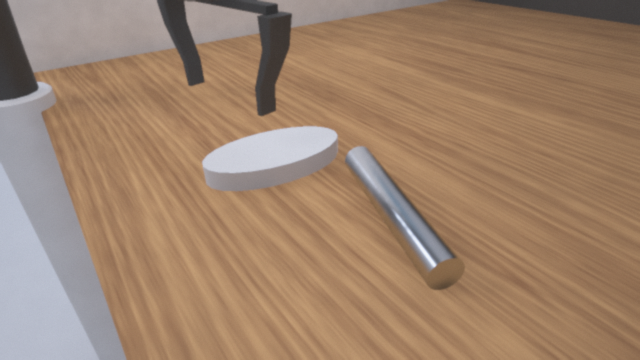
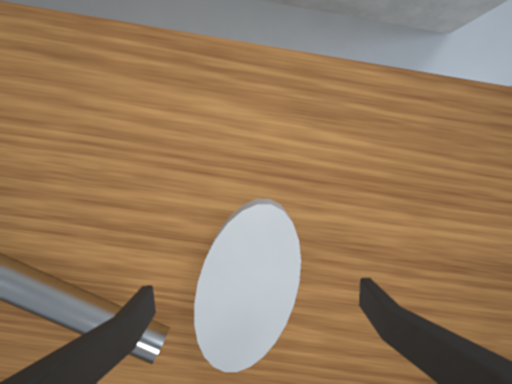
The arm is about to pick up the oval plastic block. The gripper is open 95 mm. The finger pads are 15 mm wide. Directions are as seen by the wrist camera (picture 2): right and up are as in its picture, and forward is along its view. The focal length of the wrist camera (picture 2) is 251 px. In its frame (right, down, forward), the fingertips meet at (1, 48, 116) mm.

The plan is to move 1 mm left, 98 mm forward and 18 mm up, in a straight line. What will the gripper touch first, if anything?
The table

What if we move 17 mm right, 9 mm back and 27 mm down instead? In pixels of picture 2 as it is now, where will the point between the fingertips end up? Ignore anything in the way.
(298, 369)

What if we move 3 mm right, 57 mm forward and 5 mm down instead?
(261, 269)
